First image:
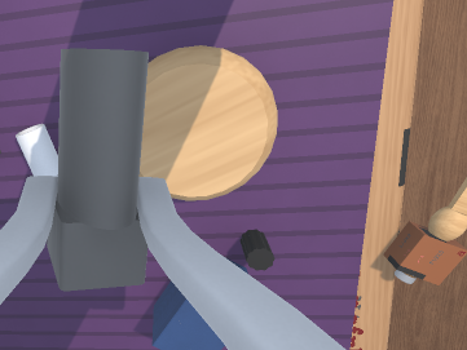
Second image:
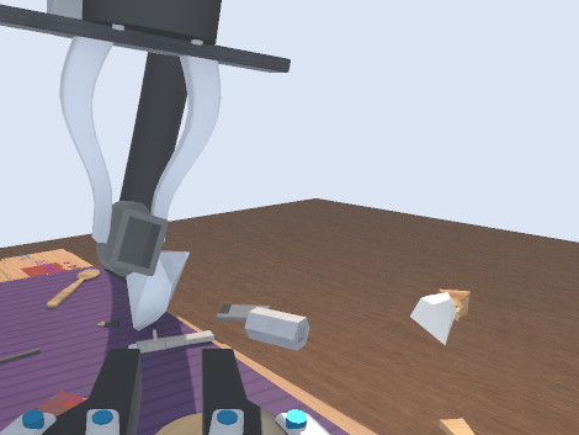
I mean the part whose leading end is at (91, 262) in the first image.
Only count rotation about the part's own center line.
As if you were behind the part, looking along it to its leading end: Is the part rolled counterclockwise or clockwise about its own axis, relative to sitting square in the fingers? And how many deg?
13° counterclockwise
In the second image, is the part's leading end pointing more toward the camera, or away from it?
Toward
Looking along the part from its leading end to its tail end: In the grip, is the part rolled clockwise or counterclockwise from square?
Clockwise
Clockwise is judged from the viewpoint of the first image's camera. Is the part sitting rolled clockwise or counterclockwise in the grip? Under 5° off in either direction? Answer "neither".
Counterclockwise
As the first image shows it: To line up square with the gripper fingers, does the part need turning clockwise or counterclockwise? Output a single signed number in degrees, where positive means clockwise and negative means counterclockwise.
13
